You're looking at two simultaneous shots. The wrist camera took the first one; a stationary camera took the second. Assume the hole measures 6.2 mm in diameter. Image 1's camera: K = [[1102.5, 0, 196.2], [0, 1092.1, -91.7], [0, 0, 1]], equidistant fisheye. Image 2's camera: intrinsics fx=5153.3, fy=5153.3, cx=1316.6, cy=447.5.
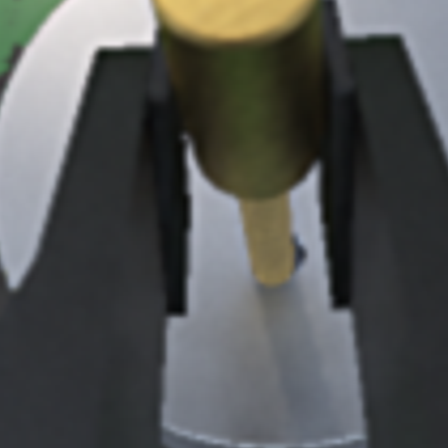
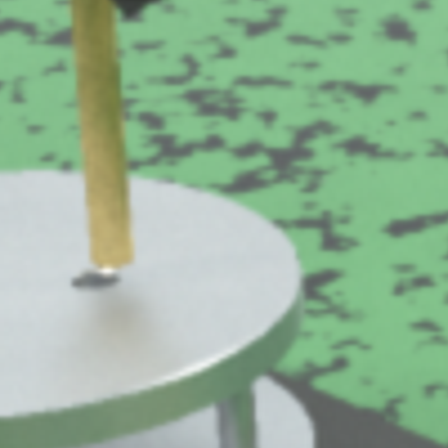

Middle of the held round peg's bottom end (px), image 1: [272, 265]
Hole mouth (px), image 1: [280, 253]
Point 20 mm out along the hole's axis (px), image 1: [282, 203]
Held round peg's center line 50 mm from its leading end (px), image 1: [252, 111]
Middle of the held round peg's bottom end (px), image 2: [112, 260]
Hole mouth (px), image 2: [94, 279]
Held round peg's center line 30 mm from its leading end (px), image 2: [95, 45]
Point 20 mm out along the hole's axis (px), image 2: [81, 135]
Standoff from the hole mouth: 2.8 mm
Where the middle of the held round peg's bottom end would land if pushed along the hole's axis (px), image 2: [114, 280]
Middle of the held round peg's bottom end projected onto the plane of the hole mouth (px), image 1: [272, 271]

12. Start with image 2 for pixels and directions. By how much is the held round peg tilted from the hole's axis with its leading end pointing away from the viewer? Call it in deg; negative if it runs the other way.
2

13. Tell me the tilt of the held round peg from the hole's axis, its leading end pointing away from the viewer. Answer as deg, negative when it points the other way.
2

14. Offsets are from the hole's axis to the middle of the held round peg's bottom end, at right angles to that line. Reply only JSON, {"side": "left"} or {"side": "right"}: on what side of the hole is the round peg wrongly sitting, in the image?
{"side": "right"}

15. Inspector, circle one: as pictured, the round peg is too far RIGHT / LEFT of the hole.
Right

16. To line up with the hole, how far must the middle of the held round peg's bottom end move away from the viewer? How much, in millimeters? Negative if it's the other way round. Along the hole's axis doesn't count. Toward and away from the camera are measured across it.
1.1

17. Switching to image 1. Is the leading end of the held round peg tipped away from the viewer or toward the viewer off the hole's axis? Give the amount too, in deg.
Away, 1°

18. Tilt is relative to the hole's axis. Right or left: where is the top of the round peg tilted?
left

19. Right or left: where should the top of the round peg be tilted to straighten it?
right
